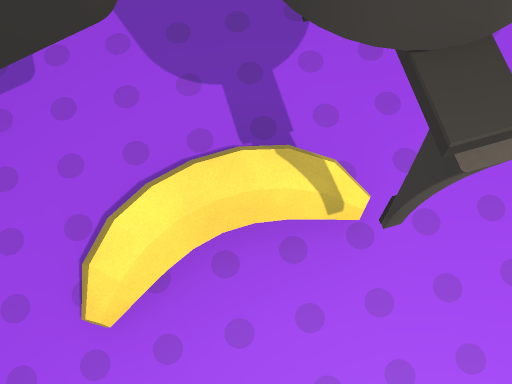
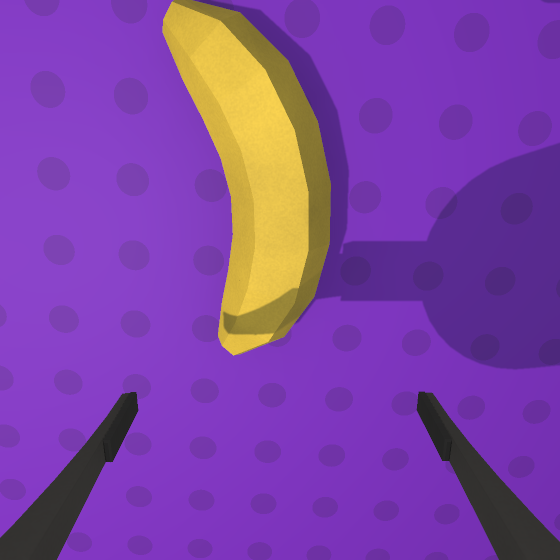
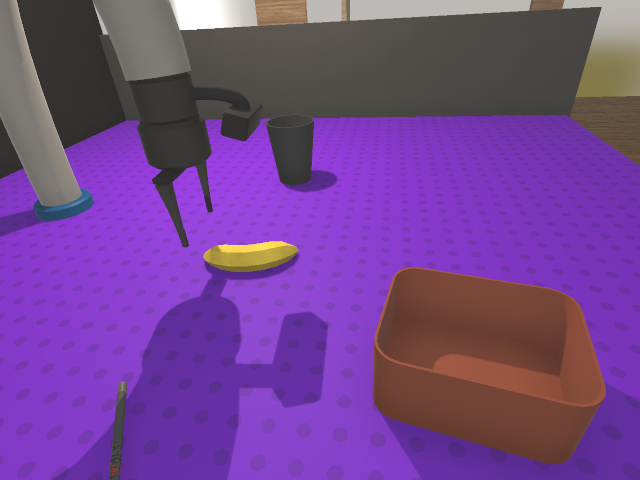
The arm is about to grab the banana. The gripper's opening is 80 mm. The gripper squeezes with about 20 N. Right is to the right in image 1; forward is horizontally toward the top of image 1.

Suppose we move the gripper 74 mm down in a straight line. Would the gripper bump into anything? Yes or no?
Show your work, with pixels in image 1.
Path of the gripper's tip: [347, 112] to [326, 187]
Height above the table: 60 mm to -14 mm
After 60 mm, a finger hits the table at [295, 97].
Answer: Yes
